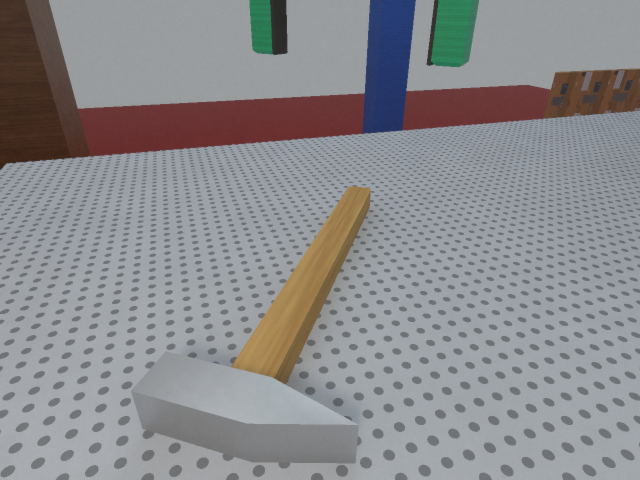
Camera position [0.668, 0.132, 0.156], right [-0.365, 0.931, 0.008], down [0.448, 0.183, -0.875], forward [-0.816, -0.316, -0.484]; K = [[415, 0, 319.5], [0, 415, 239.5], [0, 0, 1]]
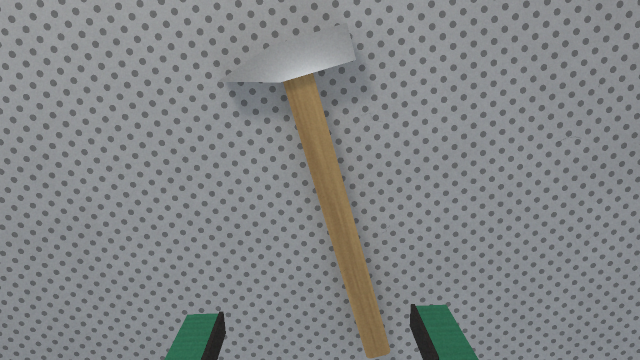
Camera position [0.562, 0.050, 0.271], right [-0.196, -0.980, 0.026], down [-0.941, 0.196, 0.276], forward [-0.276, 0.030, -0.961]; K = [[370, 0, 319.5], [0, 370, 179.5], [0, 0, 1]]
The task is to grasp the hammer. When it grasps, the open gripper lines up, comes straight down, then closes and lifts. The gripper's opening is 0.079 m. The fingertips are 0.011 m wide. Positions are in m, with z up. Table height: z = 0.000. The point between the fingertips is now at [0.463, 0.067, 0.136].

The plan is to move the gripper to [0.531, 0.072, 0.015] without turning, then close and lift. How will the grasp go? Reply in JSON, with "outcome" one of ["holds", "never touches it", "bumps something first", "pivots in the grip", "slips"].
{"outcome": "holds"}

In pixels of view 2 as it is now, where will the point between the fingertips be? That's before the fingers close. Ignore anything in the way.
[288, 126]

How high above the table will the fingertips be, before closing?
0.015 m

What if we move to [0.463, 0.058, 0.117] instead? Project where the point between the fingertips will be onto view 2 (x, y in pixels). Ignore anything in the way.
[335, 289]

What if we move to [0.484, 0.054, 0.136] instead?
[338, 270]

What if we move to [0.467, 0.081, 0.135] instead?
[283, 315]

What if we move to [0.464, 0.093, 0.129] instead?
[259, 318]

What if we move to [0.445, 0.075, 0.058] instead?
[307, 267]
